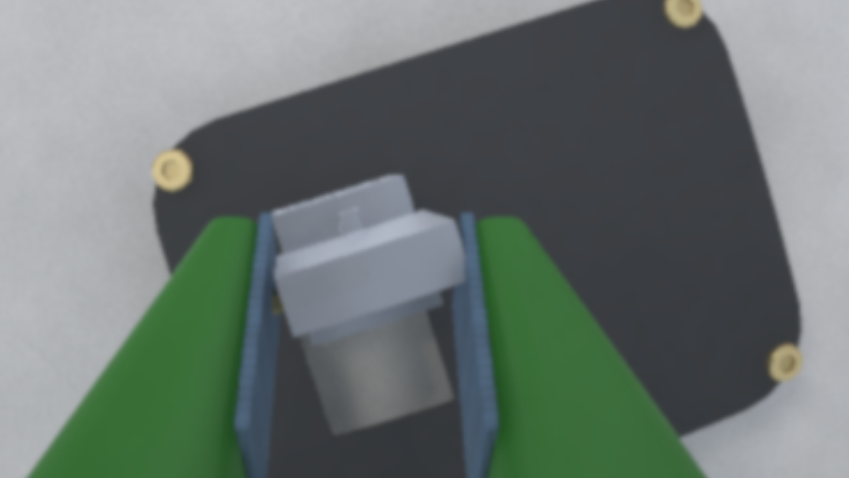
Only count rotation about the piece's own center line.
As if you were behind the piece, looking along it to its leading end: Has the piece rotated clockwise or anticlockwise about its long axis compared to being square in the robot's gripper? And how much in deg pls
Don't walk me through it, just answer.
anticlockwise, 17 deg
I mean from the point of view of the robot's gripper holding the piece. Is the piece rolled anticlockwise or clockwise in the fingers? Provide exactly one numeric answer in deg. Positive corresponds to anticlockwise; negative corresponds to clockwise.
17
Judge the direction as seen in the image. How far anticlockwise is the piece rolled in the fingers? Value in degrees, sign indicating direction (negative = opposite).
17
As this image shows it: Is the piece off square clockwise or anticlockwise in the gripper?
anticlockwise
